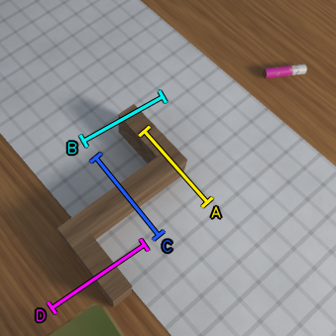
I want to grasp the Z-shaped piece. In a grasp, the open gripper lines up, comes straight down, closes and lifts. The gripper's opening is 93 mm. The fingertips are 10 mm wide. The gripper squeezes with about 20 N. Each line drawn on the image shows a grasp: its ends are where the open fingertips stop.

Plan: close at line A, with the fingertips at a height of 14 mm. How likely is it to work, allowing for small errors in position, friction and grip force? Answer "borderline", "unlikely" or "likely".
unlikely
